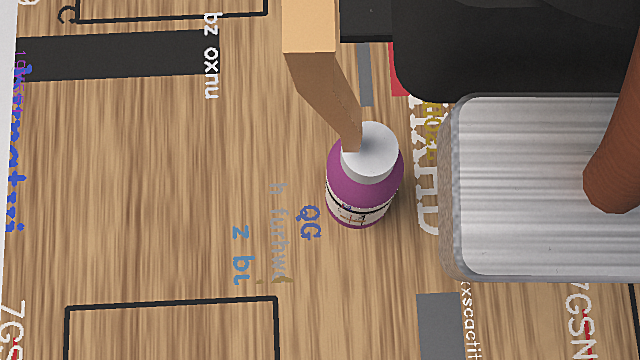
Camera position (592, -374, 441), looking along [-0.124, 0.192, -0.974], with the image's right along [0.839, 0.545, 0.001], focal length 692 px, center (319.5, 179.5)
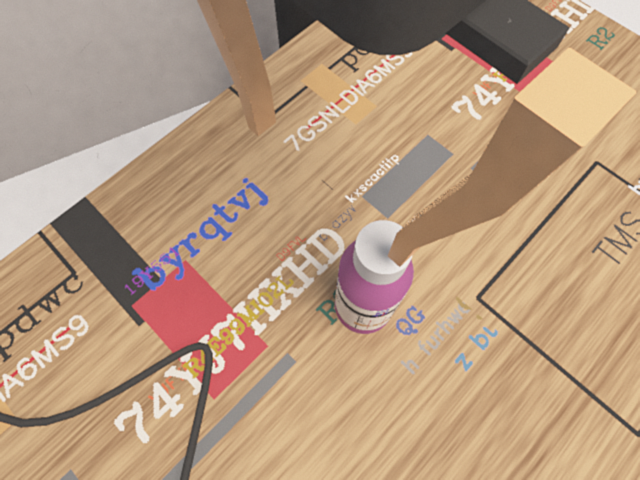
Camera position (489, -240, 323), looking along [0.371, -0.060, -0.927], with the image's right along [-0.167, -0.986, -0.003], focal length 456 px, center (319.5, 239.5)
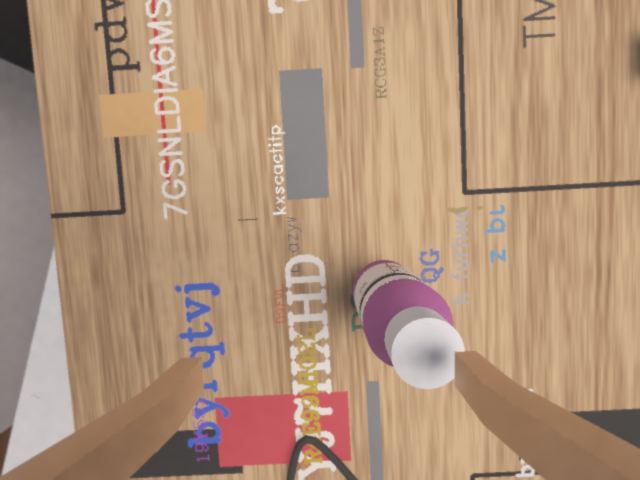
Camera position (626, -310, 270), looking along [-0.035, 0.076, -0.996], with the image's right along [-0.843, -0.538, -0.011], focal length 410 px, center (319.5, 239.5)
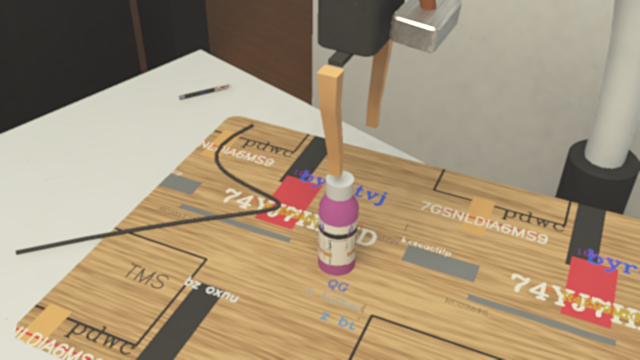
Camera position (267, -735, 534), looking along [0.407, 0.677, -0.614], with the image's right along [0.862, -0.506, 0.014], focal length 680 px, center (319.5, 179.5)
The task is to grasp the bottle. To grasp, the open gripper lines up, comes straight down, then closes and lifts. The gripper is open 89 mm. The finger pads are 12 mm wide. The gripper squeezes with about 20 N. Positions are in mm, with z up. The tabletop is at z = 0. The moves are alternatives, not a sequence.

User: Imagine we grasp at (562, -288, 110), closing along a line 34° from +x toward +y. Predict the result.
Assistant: It's held firmly, and lifts cleanly.

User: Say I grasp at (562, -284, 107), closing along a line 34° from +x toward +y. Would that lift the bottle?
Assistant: Yes

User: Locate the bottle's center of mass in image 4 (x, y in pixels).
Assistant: (338, 227)

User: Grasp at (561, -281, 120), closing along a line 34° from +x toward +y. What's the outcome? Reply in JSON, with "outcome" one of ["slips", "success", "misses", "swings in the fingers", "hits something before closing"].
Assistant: {"outcome": "misses"}

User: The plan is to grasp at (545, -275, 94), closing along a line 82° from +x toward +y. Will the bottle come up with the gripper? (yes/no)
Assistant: no

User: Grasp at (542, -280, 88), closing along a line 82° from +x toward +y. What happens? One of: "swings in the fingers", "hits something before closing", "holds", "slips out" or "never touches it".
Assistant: slips out

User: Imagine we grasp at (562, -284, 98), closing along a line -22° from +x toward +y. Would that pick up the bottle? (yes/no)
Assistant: yes

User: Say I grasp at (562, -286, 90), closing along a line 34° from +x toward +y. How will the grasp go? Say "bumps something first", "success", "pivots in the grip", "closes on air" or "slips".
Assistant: success

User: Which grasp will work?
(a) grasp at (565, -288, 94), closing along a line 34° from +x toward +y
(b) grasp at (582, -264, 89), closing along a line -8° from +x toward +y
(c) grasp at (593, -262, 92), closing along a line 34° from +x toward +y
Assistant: (a)

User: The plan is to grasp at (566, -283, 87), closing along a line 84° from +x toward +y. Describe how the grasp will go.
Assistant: It's held firmly, and lifts cleanly.
